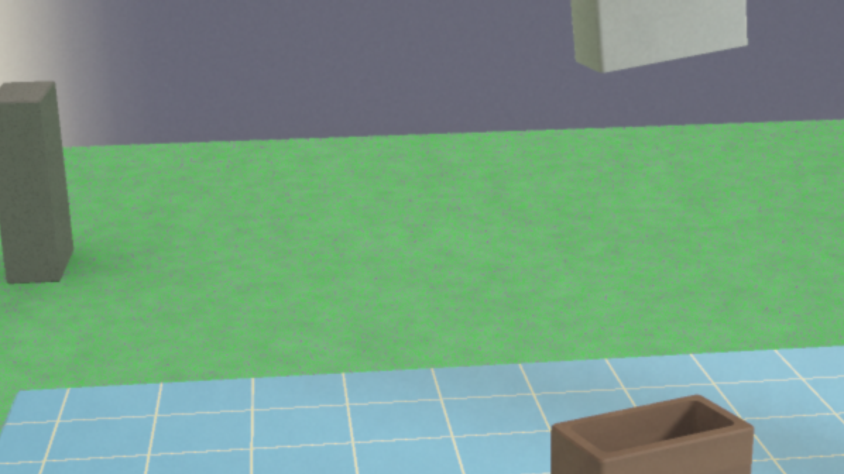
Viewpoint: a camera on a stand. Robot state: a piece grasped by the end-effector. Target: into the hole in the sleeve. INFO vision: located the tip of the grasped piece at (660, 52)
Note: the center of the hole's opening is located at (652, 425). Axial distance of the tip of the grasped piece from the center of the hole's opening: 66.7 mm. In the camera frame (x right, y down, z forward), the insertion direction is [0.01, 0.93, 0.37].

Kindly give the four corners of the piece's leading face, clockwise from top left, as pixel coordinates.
(574, 60), (716, 33), (749, 44), (600, 73)

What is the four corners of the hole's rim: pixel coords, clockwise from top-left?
(566, 426), (696, 399), (738, 424), (605, 453)

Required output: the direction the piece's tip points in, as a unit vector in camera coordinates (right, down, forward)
[0.11, 0.90, 0.42]

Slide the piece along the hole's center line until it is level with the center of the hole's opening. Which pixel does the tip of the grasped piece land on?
(645, 420)

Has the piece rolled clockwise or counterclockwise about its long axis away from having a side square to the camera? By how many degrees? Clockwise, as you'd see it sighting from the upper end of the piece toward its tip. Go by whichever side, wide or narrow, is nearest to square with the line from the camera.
24 degrees counterclockwise

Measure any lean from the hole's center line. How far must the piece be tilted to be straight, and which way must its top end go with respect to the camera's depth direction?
4 degrees, top end away from the camera

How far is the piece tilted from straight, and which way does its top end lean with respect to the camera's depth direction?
4 degrees, top end toward the camera

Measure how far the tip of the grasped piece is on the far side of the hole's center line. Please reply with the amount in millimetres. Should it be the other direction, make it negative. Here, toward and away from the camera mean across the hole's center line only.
2

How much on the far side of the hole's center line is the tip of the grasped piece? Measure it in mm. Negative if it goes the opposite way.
2

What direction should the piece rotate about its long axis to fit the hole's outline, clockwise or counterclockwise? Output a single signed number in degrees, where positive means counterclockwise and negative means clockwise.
8

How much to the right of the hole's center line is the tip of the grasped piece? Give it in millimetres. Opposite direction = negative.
-1

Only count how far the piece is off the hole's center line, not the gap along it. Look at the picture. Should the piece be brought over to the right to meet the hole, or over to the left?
right
